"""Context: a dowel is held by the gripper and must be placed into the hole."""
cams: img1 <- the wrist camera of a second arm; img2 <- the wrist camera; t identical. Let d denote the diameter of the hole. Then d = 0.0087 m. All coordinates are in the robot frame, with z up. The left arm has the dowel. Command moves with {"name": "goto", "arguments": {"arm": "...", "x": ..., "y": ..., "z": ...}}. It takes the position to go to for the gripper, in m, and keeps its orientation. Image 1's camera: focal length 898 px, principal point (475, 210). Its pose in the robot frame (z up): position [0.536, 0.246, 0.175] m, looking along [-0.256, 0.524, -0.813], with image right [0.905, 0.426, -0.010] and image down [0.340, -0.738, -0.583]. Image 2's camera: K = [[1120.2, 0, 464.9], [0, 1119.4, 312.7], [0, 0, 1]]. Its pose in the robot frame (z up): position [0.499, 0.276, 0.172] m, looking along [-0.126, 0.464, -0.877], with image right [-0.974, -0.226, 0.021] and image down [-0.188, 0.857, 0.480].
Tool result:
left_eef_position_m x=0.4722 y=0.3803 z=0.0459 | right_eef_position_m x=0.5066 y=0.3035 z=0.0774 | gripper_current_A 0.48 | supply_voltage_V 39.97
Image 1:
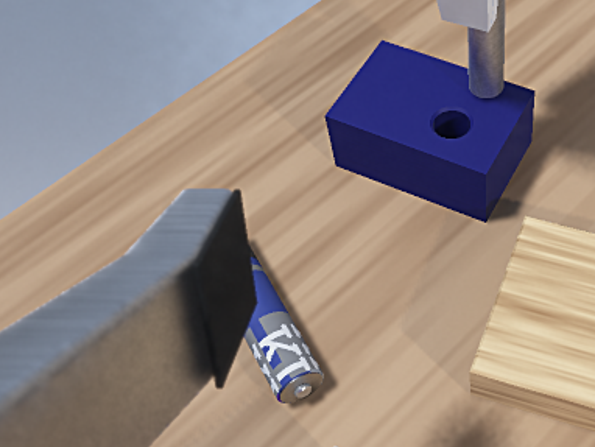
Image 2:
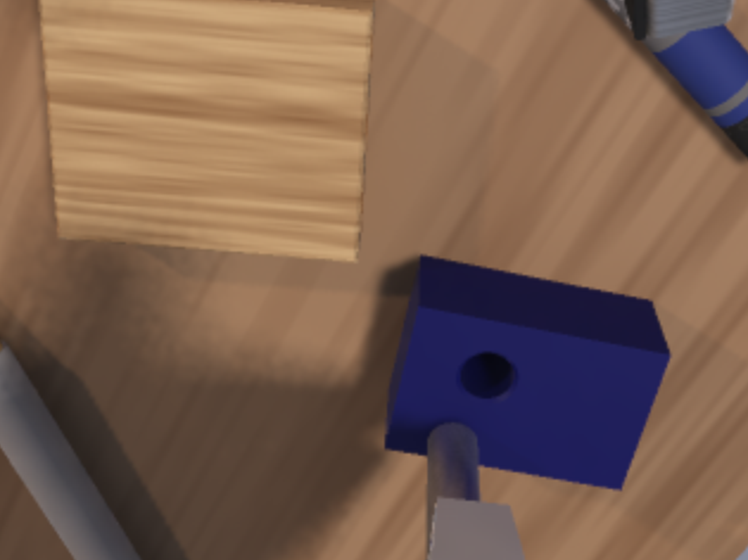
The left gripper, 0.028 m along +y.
{"name": "goto", "arguments": {"arm": "left", "x": 0.4722, "y": 0.4083, "z": 0.0459}}
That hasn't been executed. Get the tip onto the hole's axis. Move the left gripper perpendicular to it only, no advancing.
{"name": "goto", "arguments": {"arm": "left", "x": 0.4693, "y": 0.3675, "z": 0.0459}}
